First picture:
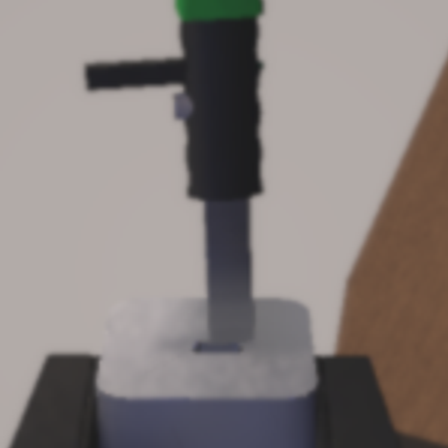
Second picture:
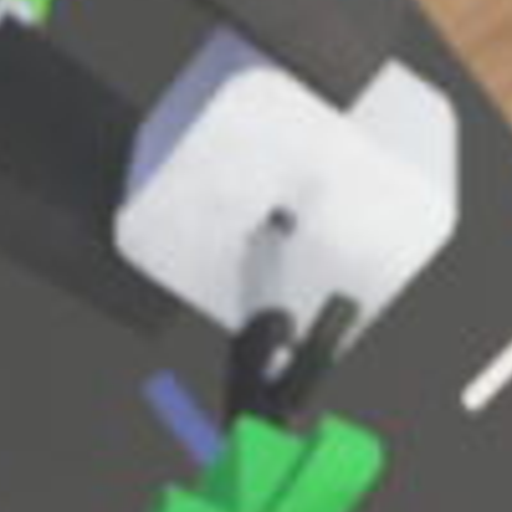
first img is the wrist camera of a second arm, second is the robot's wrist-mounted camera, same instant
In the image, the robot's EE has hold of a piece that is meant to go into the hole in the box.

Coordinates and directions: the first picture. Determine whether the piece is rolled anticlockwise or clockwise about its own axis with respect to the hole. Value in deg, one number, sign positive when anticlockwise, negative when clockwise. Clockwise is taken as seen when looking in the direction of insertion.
+8
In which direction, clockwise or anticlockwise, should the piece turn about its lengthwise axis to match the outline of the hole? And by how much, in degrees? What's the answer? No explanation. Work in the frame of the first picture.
Clockwise, 8°
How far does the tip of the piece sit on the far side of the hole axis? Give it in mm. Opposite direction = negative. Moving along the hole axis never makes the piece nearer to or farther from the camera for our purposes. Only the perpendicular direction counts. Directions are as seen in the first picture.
+0.1
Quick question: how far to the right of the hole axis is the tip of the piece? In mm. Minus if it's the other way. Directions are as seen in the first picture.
+1.2
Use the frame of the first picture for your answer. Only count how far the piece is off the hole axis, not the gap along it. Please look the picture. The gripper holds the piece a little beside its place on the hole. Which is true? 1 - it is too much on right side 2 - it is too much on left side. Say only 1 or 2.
1
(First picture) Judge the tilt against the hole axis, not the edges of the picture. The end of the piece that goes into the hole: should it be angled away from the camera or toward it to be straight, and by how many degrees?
Away from the camera, 3°
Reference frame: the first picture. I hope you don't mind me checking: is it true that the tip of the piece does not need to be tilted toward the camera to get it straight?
Yes
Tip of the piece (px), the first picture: [230, 338]
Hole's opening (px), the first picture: [217, 346]
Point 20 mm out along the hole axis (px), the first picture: [216, 144]
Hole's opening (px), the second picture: [272, 230]
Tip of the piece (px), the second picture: [264, 247]
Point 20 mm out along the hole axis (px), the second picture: [255, 368]
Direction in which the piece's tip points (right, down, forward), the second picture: [0.01, -0.54, 0.84]
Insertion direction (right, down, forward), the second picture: [0.06, -0.54, 0.84]
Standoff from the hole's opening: 0.7 mm
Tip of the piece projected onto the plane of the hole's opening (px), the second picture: [264, 242]
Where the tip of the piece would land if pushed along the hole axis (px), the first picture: [230, 345]
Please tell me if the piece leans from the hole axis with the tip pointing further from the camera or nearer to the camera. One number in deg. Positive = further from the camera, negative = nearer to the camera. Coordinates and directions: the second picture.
0
